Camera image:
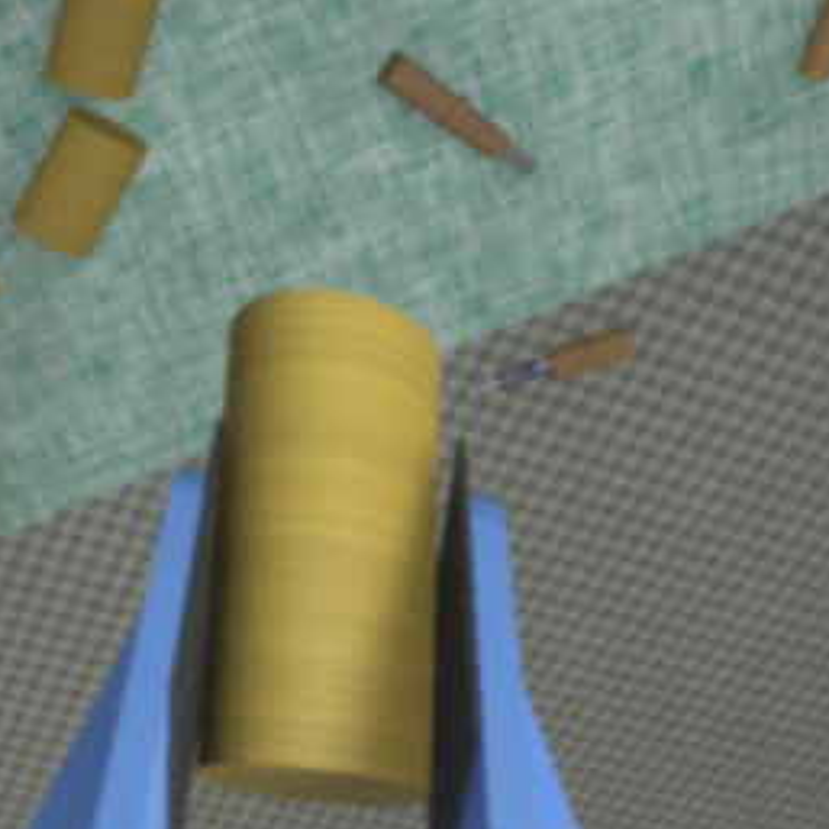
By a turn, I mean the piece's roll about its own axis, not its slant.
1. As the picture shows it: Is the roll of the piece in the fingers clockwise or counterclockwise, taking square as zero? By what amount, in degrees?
counterclockwise, 16.7°

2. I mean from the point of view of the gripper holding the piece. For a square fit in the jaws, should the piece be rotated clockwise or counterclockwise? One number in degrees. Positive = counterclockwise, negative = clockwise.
-16.7

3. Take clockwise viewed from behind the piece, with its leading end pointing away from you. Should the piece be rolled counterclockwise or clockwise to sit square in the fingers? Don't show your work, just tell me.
clockwise
